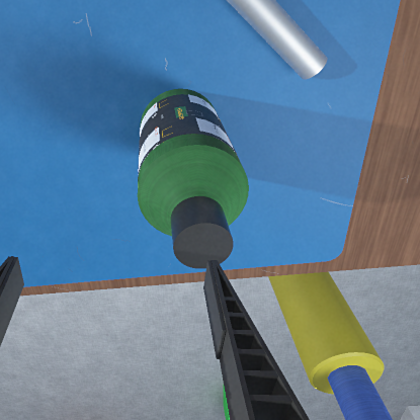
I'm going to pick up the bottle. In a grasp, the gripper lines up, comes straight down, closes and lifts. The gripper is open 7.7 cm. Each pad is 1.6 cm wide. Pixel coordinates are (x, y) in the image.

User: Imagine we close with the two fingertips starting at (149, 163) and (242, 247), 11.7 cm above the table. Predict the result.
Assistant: It's held firmly, and lifts cleanly.
